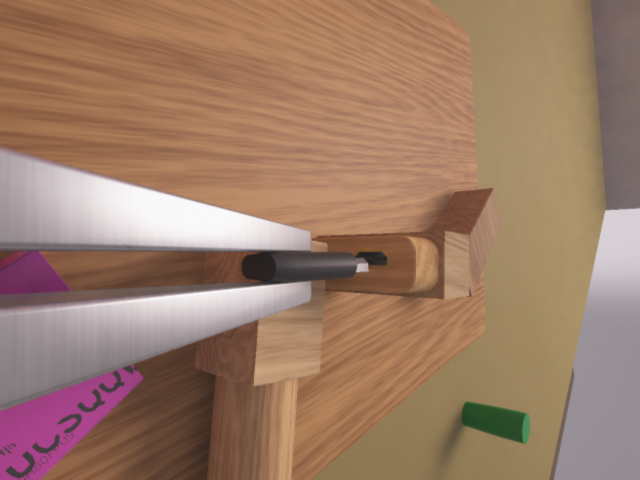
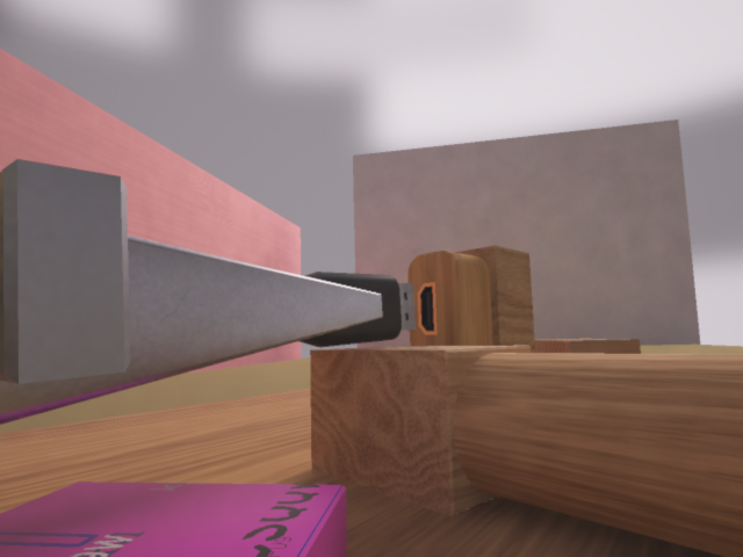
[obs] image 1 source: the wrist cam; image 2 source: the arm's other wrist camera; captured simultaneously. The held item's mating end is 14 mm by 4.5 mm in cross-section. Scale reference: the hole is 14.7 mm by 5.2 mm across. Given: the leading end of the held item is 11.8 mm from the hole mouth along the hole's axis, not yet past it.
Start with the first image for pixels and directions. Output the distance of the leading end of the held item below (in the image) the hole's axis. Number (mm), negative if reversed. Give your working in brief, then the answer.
Tip at [352, 264], hole at [370, 258]
Gap along the axis ≈ 11.8 mm
Pushed straight in, it lands at [370, 264]
Its miss has a component of 6.2 px down in the image
Scale that way ≈ 2.63 px/mm
Offset = 6.2 / 2.63 = 2.4 mm
Answer: 2.4
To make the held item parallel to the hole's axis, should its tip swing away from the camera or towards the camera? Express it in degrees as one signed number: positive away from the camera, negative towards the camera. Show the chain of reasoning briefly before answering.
Tip at [352, 264]
30 mm back along its center line: [291, 266]
If it were straight, that would be at [294, 263]
The difference has a component of 3.5 px away from the camera
At about 2.39 px/mm, that's 3.5 / 2.39 = 1.5 mm
Its tail end leans asin(1.5 / 30) = 3° that way, so its tip points towards the camera
Answer: 3
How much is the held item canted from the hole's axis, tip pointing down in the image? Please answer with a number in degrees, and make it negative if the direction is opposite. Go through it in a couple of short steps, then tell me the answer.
Tip at [352, 264]
30 mm back along its center line: [291, 266]
If it were straight, that would be at [294, 263]
The difference has a component of 2.7 px down in the image
At about 3.3 px/mm, that's 2.7 / 3.3 = 0.8 mm
Its tail end leans asin(0.8 / 30) = 2° that way, so its tip points up in the image
Answer: -2
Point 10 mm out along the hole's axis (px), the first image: [355, 257]
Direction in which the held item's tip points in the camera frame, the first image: [0.68, 0.01, 0.73]
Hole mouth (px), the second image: [427, 308]
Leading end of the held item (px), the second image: [409, 306]
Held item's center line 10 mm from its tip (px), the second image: [388, 307]
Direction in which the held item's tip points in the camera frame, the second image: [0.68, 0.01, 0.73]
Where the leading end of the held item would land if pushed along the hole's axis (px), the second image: [432, 307]
